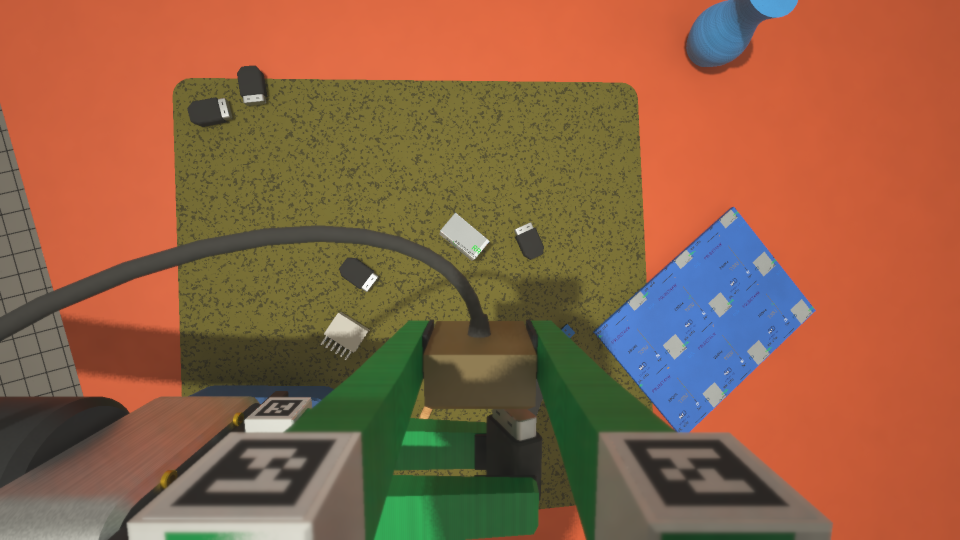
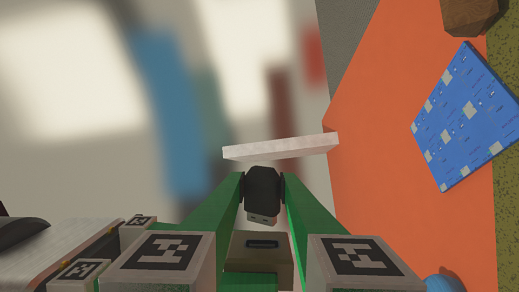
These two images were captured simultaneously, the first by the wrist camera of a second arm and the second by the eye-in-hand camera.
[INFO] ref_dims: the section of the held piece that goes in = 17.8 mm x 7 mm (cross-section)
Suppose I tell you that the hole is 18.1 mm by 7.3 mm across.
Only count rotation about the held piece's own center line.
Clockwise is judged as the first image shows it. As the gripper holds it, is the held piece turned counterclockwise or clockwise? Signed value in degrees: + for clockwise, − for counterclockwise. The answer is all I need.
-25.4
